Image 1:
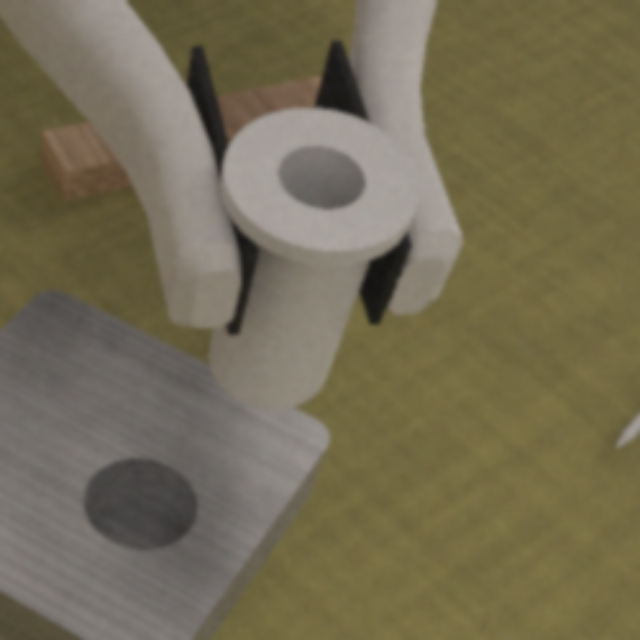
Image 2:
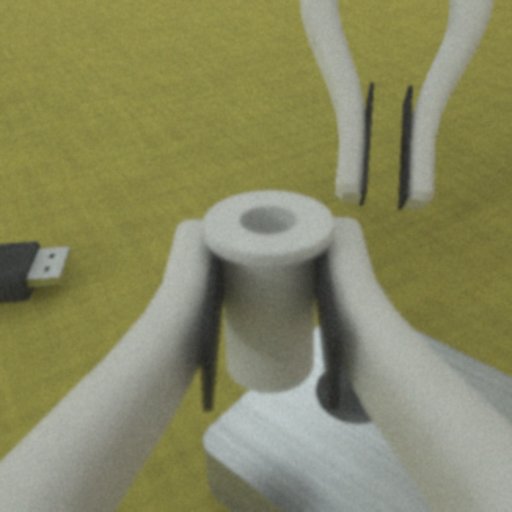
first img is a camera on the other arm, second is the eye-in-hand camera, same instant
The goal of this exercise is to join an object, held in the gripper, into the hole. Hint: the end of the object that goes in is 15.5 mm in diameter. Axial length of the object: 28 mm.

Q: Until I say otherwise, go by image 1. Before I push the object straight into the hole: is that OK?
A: Not yet. Swing the object's rear end 4° further from the camera, pivoting on its leading end. Shift the object 13 mm to the left and 14 mm nearer to the camera. Then push it straight in.
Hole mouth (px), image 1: [140, 503]
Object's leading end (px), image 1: [268, 360]
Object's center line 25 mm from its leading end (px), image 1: [314, 203]
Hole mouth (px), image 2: [354, 391]
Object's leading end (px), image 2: [270, 361]
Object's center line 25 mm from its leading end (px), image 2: [268, 238]
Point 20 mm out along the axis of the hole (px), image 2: [357, 313]
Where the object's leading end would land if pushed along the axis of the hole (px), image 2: [273, 428]
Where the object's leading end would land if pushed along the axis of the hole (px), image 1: [244, 448]
